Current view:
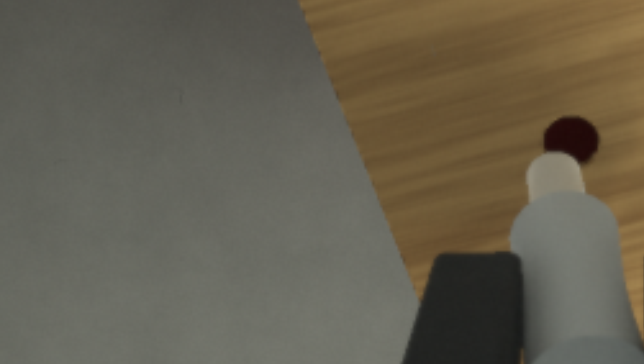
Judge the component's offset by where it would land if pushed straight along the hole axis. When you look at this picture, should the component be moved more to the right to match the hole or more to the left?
right
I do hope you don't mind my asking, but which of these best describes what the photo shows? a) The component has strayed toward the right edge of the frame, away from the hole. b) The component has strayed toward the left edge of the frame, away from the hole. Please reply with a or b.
b
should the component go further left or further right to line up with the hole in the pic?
further right
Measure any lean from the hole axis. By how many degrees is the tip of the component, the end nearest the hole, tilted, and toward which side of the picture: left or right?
7° to the left
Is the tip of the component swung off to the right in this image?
No.
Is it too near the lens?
Yes
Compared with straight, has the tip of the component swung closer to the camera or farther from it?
closer
